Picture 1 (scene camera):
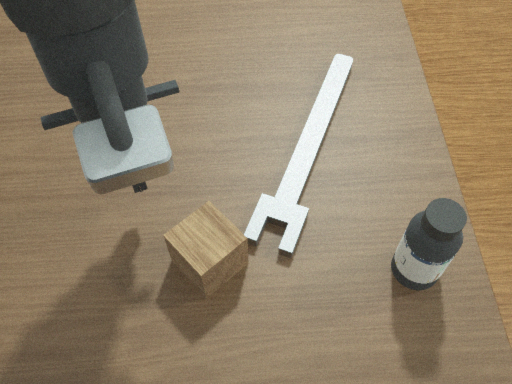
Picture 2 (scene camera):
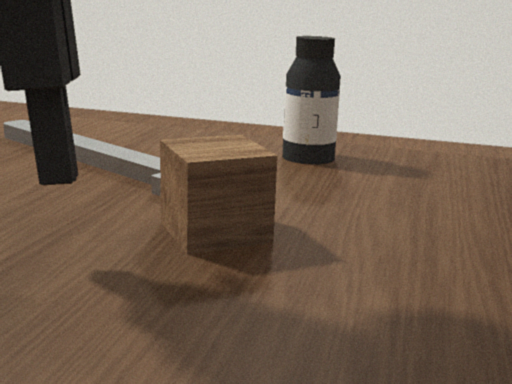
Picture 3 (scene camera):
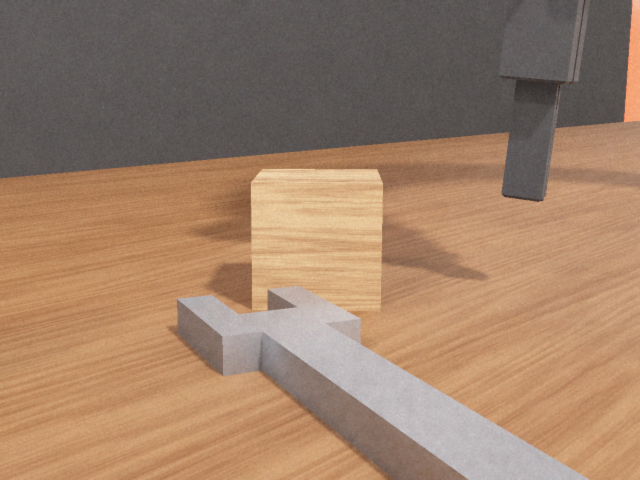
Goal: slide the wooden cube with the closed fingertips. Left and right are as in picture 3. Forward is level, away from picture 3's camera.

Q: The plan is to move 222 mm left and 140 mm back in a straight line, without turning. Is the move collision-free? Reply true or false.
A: false
